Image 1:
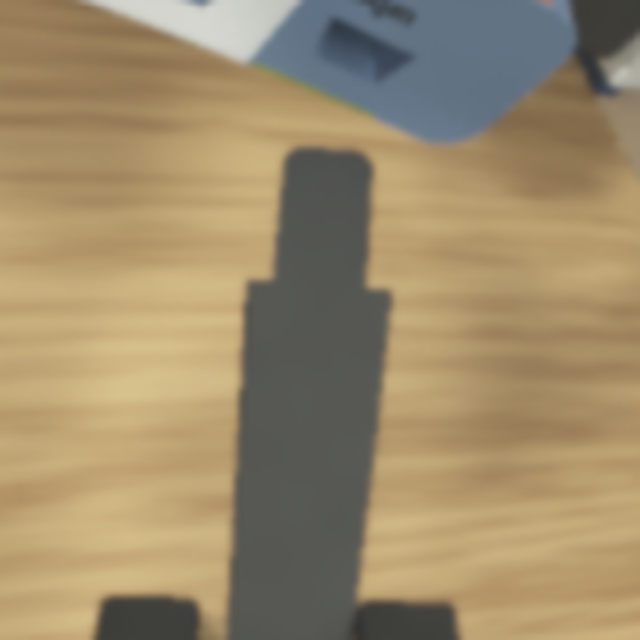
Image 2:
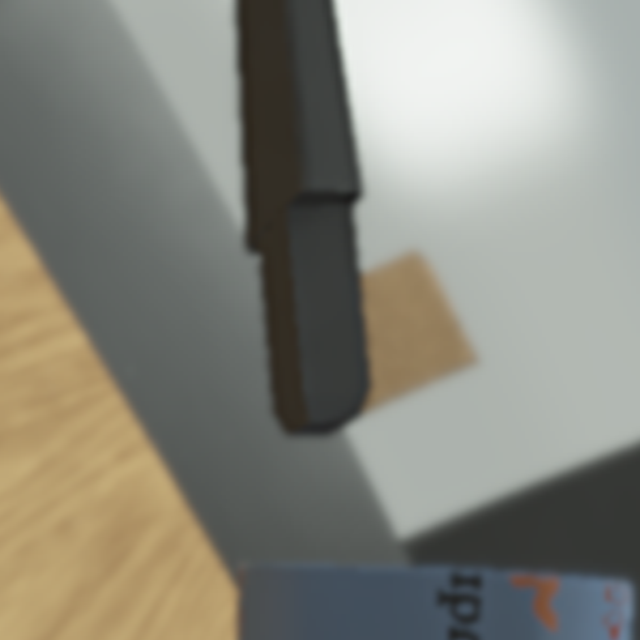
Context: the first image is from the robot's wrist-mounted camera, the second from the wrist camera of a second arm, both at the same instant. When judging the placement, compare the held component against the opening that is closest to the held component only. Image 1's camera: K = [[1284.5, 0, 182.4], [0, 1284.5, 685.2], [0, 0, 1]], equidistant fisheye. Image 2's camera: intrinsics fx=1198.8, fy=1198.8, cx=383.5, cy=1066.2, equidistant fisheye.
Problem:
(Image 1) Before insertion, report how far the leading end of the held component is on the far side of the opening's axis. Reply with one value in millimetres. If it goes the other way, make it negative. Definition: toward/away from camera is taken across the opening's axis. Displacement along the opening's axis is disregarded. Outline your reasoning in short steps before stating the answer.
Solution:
Image 1: leading end at (329, 157), opening at (359, 53)
Image 2: leading end at (320, 429), opening at (389, 577)
Let g be the gap along the axis, d the offset away from image 1's camera, and s the offset to the right in image 1
s ≈ -3.3 mm
In image 1 it looks 9.8 mm out along the axis: 0.69 g + 0.73 d + 0.01 s = 9.8
In image 2 it looks 10.2 mm out along the axis: 1.0 g + 0.02 d + 0.03 s = 10.2
Solving: g = 10.2 mm, d = 3.8 mm
Answer: +3.8

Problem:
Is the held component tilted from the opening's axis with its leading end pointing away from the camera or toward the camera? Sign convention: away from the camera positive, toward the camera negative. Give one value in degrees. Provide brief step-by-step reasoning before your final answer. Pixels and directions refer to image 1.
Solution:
Leading end at (329, 157)
30 mm back along its center line: (306, 447)
If it were straight, that would be at (334, 431)
The difference has a component of 18.3 px away from the camera
At about 5.97 px/mm, that's 18.3 / 5.97 = 3.1 mm
Its back end leans asin(3.1 / 30) = 6° that way, so its leading end points toward the camera
Answer: -6

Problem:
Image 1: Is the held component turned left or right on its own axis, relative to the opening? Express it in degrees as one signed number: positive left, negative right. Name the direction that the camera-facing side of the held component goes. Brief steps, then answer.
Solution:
Across its leading end, its midline runs from (296, 155) to (361, 160)
Matched to the opening, that would run from (301, 145) to (356, 169)
So it's rolled about 32° left
Answer: +32
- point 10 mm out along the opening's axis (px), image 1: (363, 127)
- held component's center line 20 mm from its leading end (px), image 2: (296, 166)
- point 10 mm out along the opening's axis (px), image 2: (395, 431)
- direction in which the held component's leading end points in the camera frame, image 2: [0.09, 0.94, 0.34]
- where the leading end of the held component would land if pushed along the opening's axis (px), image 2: (315, 575)
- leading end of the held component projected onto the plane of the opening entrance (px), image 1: (327, 82)

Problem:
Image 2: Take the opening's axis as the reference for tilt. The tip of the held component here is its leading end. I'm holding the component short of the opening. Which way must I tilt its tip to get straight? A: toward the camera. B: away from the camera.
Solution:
B

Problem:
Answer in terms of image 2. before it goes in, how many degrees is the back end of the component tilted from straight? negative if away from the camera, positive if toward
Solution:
-2°

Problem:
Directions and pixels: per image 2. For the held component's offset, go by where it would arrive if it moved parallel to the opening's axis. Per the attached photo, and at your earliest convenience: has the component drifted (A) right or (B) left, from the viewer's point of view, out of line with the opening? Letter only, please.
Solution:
B

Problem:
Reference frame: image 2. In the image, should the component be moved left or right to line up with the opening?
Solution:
Right
